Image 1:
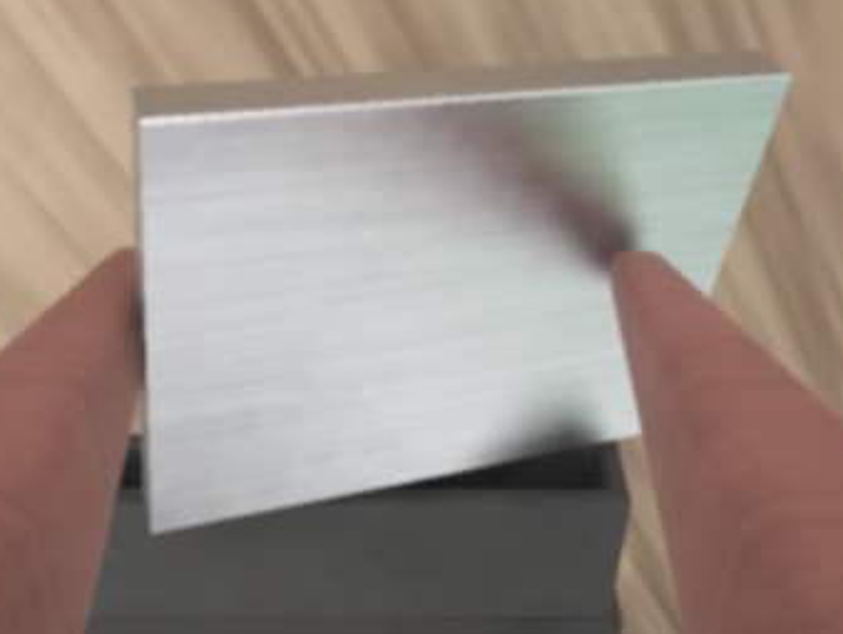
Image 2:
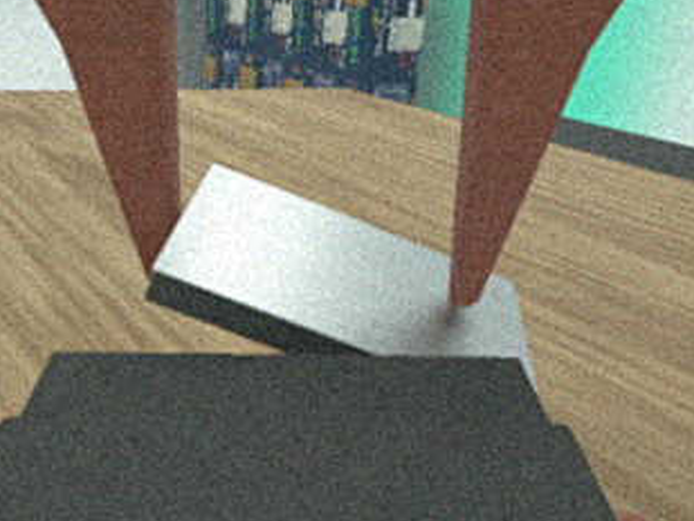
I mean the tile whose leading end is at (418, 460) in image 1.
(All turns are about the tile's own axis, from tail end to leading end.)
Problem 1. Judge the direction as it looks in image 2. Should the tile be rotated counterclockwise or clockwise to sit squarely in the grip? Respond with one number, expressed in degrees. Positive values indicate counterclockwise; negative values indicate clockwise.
19.3

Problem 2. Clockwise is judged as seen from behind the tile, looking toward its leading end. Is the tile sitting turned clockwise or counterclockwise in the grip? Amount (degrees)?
19.3 degrees counterclockwise

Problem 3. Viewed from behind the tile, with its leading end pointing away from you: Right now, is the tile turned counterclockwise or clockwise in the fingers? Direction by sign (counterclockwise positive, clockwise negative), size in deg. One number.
19.3
